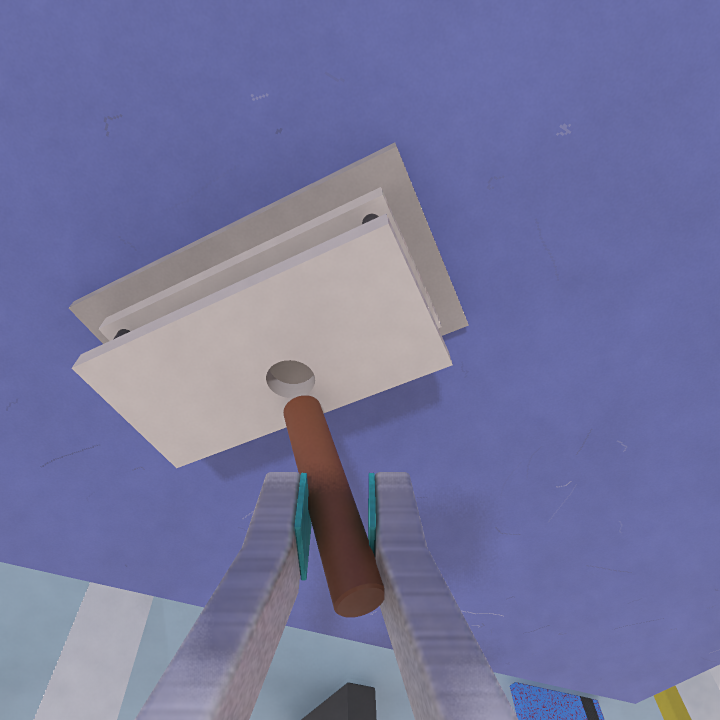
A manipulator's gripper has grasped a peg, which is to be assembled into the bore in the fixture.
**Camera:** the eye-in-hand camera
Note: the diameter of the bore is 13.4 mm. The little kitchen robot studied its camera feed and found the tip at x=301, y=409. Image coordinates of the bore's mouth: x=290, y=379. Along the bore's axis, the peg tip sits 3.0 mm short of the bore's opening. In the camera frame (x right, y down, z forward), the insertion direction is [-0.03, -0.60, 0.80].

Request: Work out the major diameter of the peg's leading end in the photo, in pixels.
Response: 34 px
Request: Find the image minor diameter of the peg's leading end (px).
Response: 25 px
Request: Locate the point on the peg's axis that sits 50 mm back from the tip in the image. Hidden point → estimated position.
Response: x=350, y=566
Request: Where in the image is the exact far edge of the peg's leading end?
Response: x=300, y=422
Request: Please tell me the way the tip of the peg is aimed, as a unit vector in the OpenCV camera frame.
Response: [-0.29, -0.56, 0.78]
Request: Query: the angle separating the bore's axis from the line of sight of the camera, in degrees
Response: 40°
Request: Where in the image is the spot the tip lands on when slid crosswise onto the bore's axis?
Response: x=289, y=386
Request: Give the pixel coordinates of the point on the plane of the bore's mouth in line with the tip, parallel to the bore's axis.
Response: x=302, y=401
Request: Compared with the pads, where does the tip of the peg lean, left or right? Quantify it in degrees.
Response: Left, 17°
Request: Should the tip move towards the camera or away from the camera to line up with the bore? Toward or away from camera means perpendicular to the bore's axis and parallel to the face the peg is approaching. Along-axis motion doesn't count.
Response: Towards
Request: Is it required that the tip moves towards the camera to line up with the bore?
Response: Yes
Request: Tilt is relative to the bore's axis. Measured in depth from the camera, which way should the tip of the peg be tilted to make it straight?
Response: Toward the camera
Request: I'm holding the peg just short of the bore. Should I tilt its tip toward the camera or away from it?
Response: Toward the camera.
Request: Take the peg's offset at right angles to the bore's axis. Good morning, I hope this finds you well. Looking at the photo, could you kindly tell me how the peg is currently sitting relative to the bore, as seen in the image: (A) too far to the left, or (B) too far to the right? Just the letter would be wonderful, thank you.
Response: B
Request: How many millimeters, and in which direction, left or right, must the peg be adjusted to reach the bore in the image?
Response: 4 mm, left
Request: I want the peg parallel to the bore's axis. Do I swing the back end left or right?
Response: Left
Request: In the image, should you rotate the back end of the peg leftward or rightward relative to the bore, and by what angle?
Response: Leftward, 14°
